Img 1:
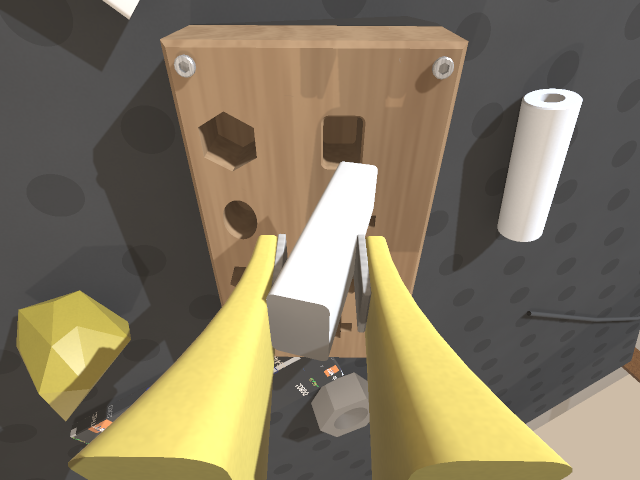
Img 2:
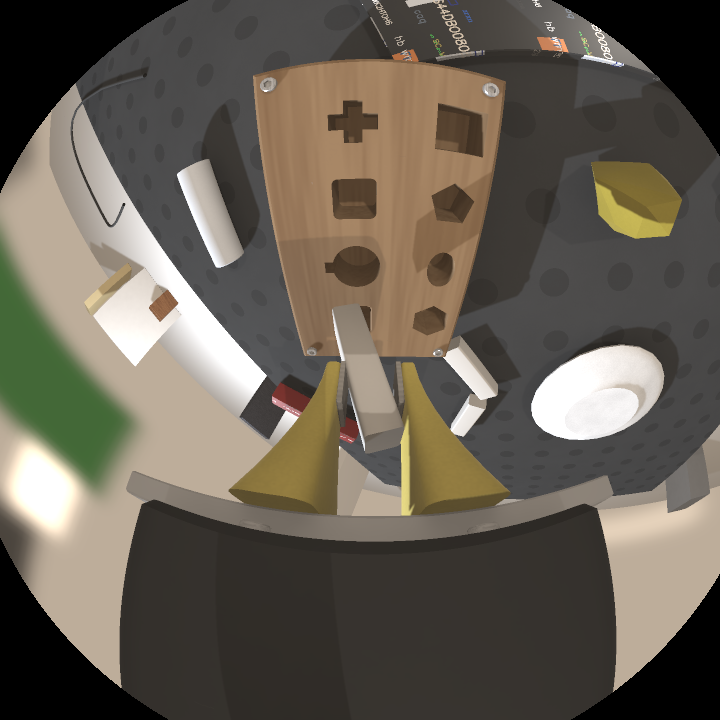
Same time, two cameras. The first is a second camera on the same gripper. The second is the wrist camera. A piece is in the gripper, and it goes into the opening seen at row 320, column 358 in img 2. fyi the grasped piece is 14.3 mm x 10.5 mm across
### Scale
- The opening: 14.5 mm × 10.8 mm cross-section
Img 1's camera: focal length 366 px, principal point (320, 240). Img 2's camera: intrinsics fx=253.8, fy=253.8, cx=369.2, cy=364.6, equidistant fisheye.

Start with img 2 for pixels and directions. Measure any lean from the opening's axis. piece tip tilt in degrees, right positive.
-15
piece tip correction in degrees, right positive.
15
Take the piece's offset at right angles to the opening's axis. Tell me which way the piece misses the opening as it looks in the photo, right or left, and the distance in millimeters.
Left, 5 millimeters
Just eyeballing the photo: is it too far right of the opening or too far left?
It's too far left.
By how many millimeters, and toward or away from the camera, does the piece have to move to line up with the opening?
8 mm away from the camera.
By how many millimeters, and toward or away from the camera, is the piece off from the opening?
8 mm toward the camera.
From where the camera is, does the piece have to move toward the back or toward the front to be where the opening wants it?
back
